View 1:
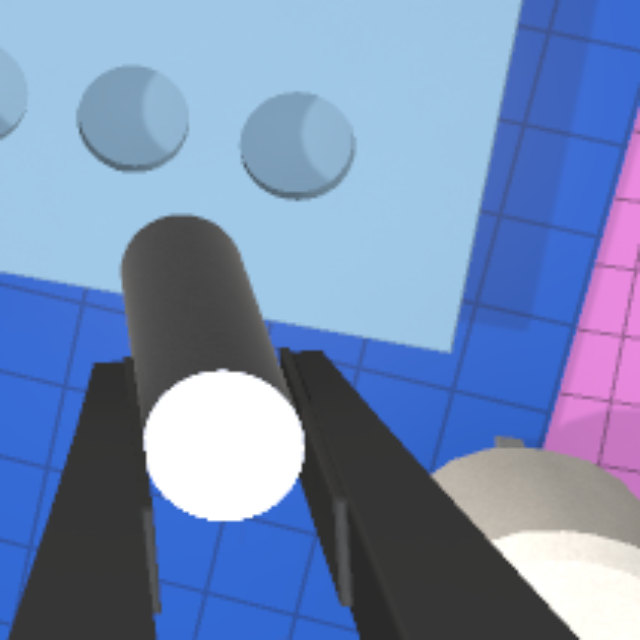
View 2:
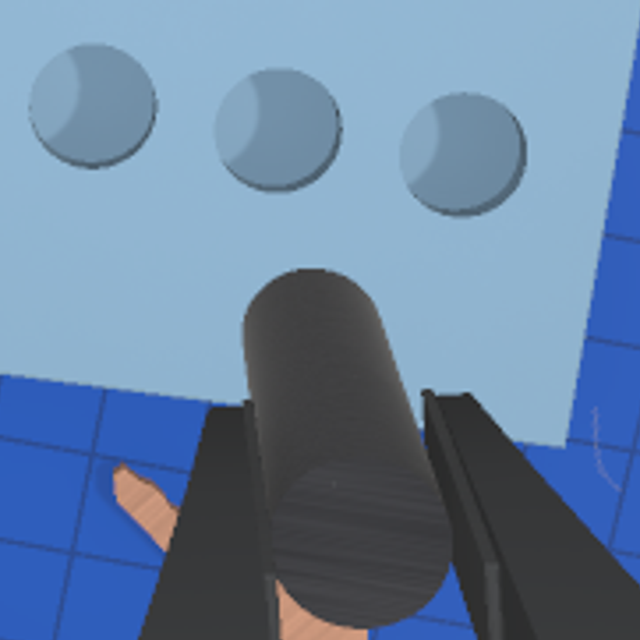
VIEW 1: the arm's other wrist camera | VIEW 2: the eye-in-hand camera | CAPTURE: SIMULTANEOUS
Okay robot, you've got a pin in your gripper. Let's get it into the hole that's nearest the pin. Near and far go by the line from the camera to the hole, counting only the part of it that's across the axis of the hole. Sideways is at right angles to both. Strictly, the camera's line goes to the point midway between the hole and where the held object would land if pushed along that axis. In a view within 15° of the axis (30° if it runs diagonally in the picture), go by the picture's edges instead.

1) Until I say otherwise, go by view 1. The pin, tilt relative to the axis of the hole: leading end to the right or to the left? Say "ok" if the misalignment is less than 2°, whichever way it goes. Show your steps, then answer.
Leading end at [181, 273]
30 mm back along its center line: [208, 385]
If it were straight, that would be at [184, 390]
The difference has a component of 23.8 px to the right
At about 10.91 px/mm, that's 23.8 / 10.91 = 2.2 mm
Its tail end leans asin(2.2 / 30) = 4° that way, so its leading end points to the left
=> left

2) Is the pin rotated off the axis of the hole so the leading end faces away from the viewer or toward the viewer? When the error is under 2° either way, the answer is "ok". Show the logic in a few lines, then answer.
Leading end at [181, 273]
30 mm back along its center line: [208, 385]
If it were straight, that would be at [184, 390]
The difference has a component of 7.0 px toward the viewer
At about 10.07 px/mm, that's 7.0 / 10.07 = 0.7 mm
Its tail end leans asin(0.7 / 30) = 1° that way, so its leading end points away from the viewer
=> ok

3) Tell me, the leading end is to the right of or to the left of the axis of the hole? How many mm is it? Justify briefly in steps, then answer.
Leading end at [181, 273], hole at [133, 119]
Gap along the axis ≈ 72.2 mm
Pushed straight in, it lands at [177, 102]
Its miss has a component of 43.9 px to the right
Scale that way ≈ 6.5 px/mm
Offset = 43.9 / 6.5 = 6.8 mm
=> right, 6.8 mm

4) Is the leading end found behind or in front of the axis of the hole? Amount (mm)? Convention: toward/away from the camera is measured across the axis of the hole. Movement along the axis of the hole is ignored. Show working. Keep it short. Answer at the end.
View 1: leading end at [181, 273], hole at [133, 119]
View 2: leading end at [312, 335], hole at [278, 131]
Let g be the gap along the axis, d the offset away from view 1's camera, and s the offset to the right in view 1
s ≈ 6.8 mm
In view 1 it looks 16.5 mm out along the axis: 0.27 g + 0.96 d - 0.05 s = 16.5
In view 2 it looks 18.5 mm out along the axis: 0.27 g - 0.82 d - 0.5 s = 18.5
Solving: g = 72.5 mm, d = -2.8 mm
=> in front, 2.8 mm
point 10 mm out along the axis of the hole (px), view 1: [131, 137]
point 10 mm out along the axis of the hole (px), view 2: [288, 149]
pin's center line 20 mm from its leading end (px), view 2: [331, 419]
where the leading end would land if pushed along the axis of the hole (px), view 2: [227, 152]

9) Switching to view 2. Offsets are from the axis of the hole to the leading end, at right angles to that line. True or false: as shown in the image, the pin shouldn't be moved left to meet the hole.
True

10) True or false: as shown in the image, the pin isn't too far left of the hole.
False
